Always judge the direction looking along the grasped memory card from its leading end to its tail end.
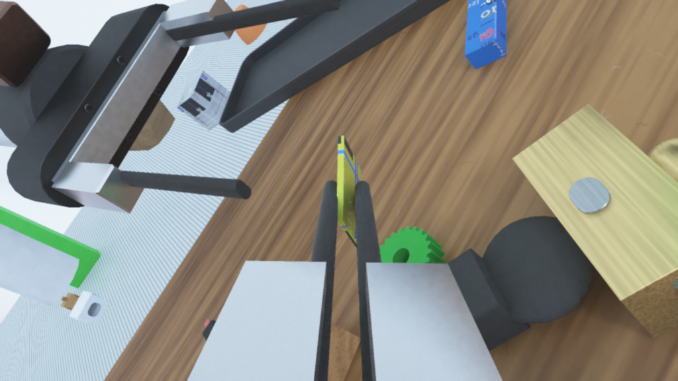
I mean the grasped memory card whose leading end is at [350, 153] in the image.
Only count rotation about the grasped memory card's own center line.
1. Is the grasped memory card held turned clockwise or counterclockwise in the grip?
Clockwise
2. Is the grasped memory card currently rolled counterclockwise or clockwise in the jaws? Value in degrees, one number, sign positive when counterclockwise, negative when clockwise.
-15.6
